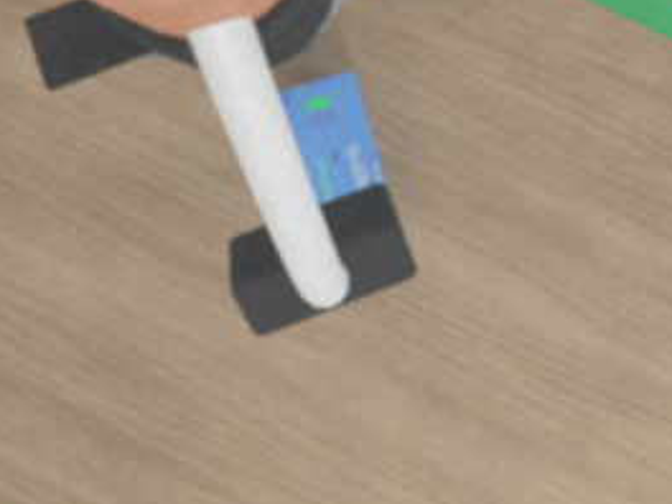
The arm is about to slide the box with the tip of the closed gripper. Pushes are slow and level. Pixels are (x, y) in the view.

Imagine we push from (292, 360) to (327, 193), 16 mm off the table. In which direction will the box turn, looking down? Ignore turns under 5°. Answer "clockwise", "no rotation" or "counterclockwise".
no rotation

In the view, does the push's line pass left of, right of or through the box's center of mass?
Through it

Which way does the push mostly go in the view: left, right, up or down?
up
